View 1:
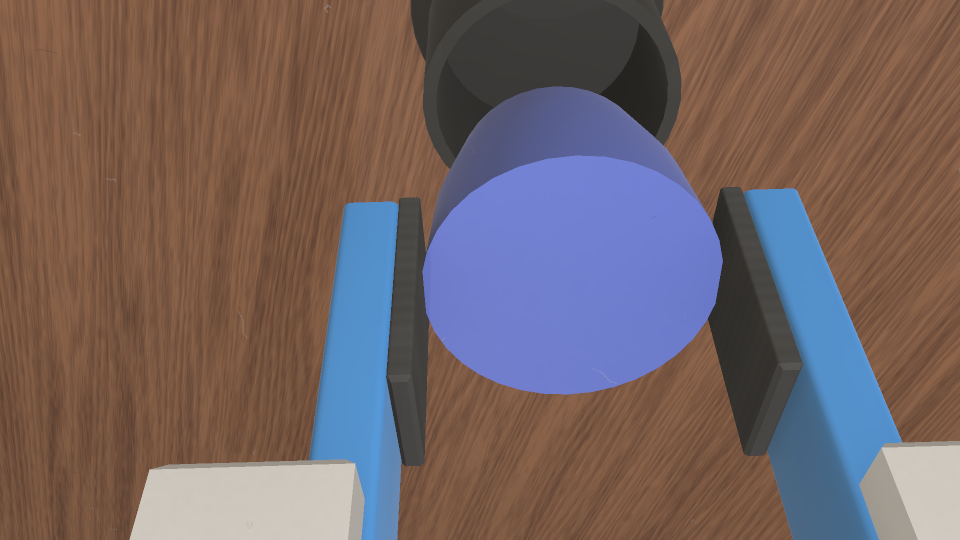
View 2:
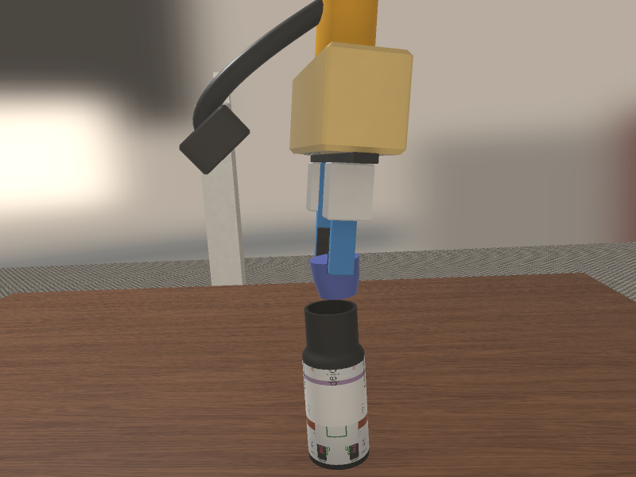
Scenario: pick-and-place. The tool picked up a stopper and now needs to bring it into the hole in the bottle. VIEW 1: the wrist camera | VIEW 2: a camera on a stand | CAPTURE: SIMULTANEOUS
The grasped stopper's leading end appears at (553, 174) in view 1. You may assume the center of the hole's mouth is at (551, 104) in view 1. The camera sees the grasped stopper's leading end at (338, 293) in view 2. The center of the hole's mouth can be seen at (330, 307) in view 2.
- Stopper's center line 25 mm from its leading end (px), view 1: (570, 279)
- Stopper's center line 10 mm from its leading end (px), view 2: (336, 280)
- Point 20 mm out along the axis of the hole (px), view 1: (563, 181)
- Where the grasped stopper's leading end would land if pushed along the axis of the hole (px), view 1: (548, 141)
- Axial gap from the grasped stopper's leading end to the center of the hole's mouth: 9 mm
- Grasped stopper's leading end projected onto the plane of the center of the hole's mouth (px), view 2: (339, 306)
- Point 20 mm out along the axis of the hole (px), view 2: (329, 279)

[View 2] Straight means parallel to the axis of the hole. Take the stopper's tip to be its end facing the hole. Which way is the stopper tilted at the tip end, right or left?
Right

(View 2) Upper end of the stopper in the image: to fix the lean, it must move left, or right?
right

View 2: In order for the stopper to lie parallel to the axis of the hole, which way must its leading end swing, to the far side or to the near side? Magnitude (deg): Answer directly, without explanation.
Near side, 1°
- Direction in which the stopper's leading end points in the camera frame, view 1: [-0.01, -0.60, 0.80]

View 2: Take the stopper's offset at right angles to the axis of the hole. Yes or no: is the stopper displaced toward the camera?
No

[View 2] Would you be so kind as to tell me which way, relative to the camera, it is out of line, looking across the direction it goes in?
Away from the camera
